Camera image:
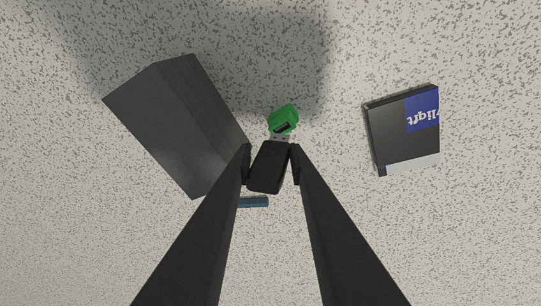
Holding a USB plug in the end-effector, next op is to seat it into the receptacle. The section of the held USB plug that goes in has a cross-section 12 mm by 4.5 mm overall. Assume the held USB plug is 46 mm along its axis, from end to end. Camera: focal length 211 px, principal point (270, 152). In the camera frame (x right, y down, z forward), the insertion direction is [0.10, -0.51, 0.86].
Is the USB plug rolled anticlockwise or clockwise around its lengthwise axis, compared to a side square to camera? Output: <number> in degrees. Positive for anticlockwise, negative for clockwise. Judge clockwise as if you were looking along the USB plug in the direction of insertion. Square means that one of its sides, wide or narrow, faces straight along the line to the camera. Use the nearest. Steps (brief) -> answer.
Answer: Across its tip, its midline runs from (271, 135) to (290, 137)
Square to the camera, that would run from (271, 133) to (289, 140)
So it's rolled about 17° anticlockwise
So: 17
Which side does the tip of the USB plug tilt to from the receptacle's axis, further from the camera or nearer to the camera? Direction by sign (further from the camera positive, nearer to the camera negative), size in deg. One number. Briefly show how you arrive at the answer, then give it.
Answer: Tip at (280, 136)
30 mm back along its center line: (270, 165)
If it were straight, that would be at (277, 163)
The difference has a component of 3.9 px further from the camera
At about 1.64 px/mm, that's 3.9 / 1.64 = 2.4 mm
Its rear end leans asin(2.4 / 30) = 5° that way, so its tip points nearer to the camera
So: -5
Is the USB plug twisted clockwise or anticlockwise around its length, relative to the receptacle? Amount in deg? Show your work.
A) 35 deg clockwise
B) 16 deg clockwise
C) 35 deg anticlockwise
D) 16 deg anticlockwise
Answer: Across its tip, its midline runs from (271, 135) to (290, 137)
Matched to the receptacle, that would run from (273, 140) to (288, 132)
So it's rolled about 35° clockwise
So: A
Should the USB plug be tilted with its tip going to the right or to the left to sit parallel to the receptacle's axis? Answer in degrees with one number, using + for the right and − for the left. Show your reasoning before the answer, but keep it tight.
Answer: Tip at (280, 136)
30 mm back along its center line: (270, 165)
If it were straight, that would be at (277, 163)
The difference has a component of 7.3 px to the left
At about 1.98 px/mm, that's 7.3 / 1.98 = 3.7 mm
Its rear end leans asin(3.7 / 30) = 7° that way, so its tip points to the right
So: -7
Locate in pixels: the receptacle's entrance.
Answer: (281, 128)
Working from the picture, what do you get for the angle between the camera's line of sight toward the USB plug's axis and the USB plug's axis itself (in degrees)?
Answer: 32
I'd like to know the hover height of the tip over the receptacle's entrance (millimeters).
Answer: 12.2
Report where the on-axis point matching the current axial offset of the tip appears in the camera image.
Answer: (280, 136)
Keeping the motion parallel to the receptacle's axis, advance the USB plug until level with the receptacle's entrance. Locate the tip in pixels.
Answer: (281, 128)
